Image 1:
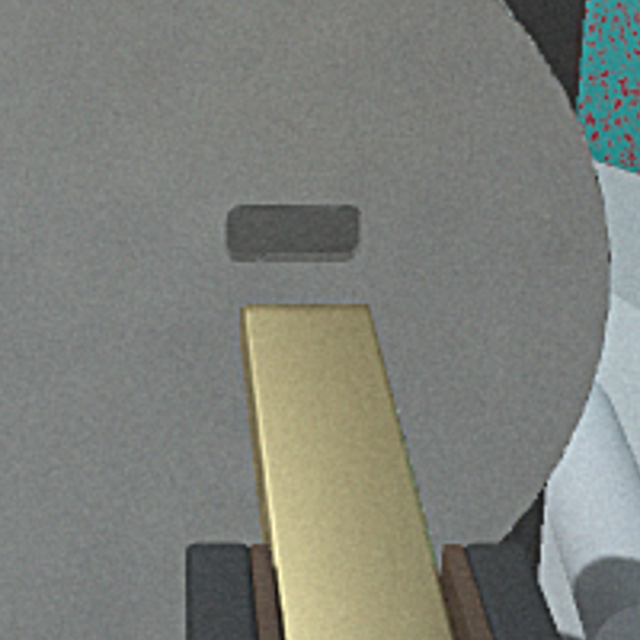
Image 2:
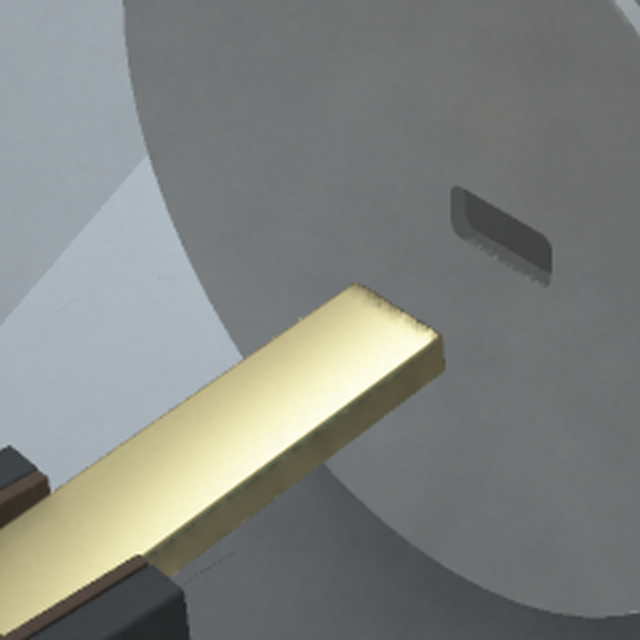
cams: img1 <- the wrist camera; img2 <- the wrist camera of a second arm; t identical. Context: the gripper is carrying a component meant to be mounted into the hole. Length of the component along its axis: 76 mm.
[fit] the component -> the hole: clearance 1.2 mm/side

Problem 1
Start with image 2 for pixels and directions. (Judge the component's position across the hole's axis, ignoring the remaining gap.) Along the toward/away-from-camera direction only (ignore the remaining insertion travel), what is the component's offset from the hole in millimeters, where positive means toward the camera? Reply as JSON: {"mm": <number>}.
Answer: {"mm": -3.5}

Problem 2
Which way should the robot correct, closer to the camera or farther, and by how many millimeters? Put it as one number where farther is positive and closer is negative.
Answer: -3.5 mm

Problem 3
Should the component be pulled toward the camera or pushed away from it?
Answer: pulled

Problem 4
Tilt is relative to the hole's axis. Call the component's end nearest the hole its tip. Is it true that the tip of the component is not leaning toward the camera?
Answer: No

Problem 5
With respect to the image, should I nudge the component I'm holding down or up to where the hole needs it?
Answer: up

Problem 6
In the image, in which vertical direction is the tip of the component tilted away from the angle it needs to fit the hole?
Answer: Up
